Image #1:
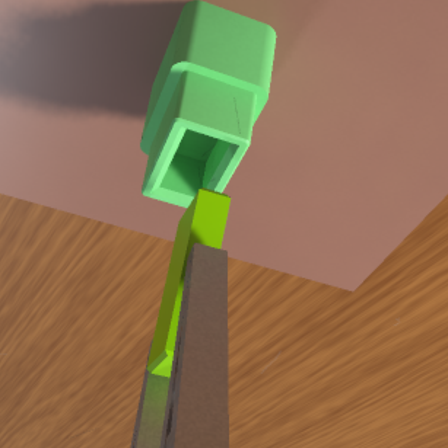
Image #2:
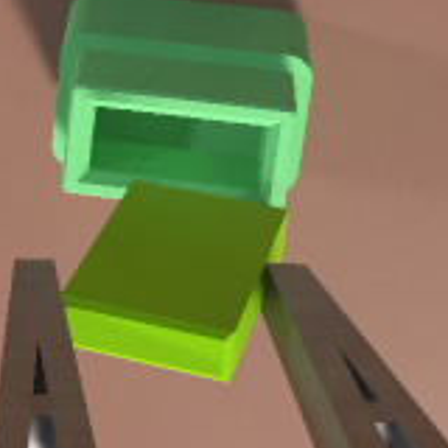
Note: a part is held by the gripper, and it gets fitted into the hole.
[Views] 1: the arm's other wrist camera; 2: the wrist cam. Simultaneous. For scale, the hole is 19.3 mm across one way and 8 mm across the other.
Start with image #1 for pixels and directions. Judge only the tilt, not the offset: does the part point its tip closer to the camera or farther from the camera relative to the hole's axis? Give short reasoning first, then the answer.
Tip at [204, 206]
20 mm back along its center line: [181, 315]
If it were straight, that would be at [188, 307]
The difference has a component of 11.2 px farther from the camera
At about 2.82 px/mm, that's 11.2 / 2.82 = 4.0 mm
Its rear end leans asin(4.0 / 20) = 12° that way, so its tip points closer to the camera
Answer: closer
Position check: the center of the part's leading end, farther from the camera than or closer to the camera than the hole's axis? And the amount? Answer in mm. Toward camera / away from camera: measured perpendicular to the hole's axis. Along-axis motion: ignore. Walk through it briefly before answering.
Image #1: tip at [204, 206], hole at [192, 170]
Image #2: tip at [208, 213], hole at [176, 152]
Let g be the gap along the axis, d the offset away from image #1's camera, and s the offset to the right in image #1
s ≈ 3.0 mm
In image #1 it looks 5.7 mm out along the axis: 0.81 g + 0.59 d - 0.01 s = 5.7
In image #2 it looks 3.8 mm across the axis (right is positive): -0.99 d + 0.14 s = 3.8
Solving: g = 9.6 mm, d = -3.4 mm
Answer: 3.4 mm closer
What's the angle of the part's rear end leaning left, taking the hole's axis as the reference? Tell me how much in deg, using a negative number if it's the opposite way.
2
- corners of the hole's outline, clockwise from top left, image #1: [185, 133], [230, 147], [199, 204], [158, 192]
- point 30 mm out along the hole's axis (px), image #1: [167, 316]
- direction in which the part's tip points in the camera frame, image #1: [0.16, -0.94, 0.31]
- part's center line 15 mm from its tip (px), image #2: [176, 275]
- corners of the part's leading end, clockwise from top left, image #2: [141, 184], [281, 211], [277, 244], [138, 216]
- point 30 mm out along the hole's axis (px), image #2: [168, 281]
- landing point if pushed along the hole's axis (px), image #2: [209, 175]
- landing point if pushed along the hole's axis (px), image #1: [211, 162]
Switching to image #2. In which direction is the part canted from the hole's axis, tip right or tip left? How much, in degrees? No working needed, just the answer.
12° right
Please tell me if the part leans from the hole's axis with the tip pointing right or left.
right
